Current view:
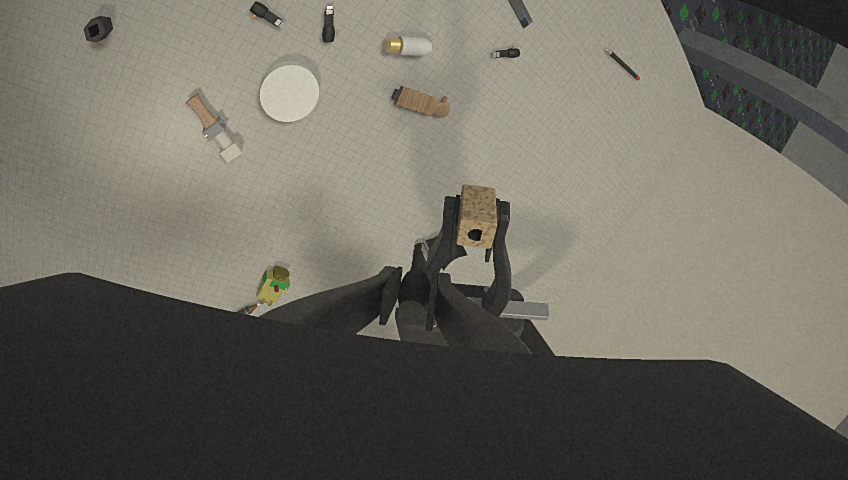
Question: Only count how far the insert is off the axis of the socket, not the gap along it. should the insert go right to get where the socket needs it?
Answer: yes

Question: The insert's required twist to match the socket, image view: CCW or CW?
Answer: CW

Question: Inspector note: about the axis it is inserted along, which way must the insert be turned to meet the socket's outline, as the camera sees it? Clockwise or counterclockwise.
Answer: clockwise

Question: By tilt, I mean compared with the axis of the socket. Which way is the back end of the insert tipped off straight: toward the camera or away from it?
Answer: The back end is tipped toward the camera.

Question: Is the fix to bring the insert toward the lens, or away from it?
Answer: Toward the lens, 4.5 mm.

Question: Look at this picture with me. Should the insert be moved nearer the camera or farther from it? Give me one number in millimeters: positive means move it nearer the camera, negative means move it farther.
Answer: +4.5 mm
